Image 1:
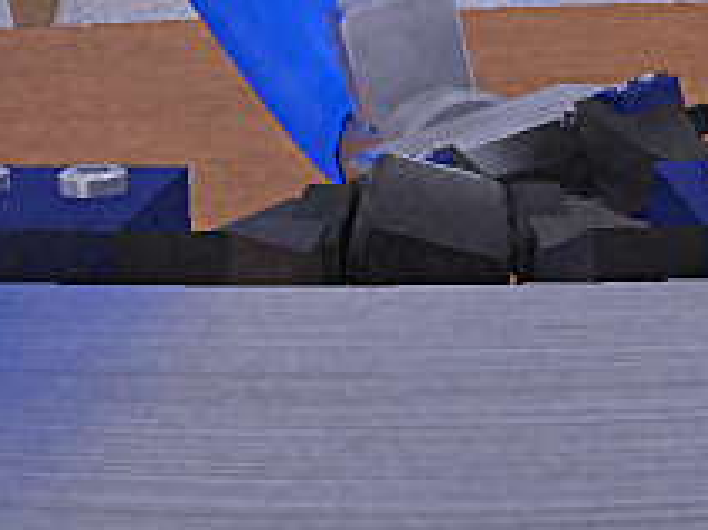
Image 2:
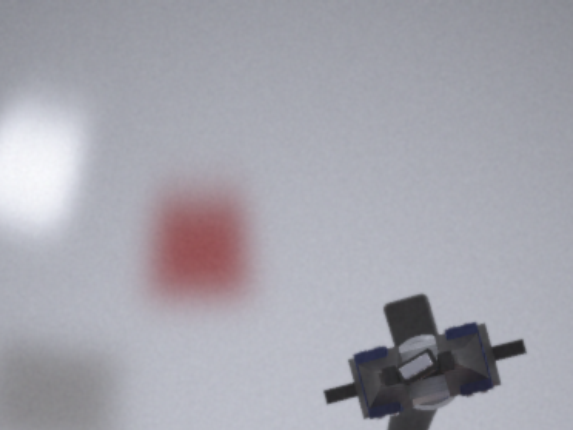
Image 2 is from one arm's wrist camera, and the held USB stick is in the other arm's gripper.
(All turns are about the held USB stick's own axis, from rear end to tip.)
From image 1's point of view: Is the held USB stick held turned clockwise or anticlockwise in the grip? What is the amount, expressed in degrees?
Clockwise, 15 deg
